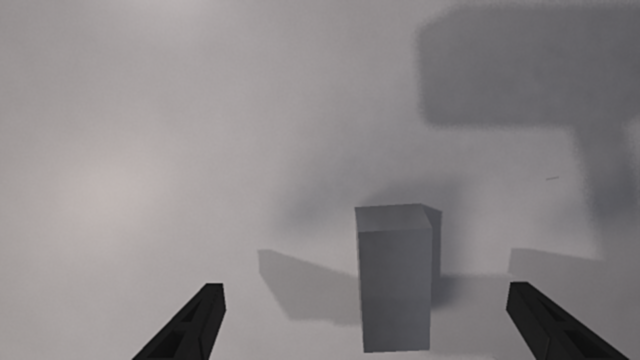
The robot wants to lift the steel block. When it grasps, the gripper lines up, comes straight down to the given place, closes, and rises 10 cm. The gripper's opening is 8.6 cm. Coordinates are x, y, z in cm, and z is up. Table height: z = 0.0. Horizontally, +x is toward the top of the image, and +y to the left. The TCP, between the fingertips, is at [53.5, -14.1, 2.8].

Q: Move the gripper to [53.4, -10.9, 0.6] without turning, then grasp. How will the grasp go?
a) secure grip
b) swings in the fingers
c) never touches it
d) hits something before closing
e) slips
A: d

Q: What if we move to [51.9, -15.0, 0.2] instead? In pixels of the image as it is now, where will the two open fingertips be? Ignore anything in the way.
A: [267, 289] and [496, 288]

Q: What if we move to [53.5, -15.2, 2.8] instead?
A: [261, 297] and [545, 296]

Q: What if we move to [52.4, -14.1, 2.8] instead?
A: [227, 325] and [502, 324]

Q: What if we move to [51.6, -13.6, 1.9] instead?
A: [219, 327] and [470, 326]
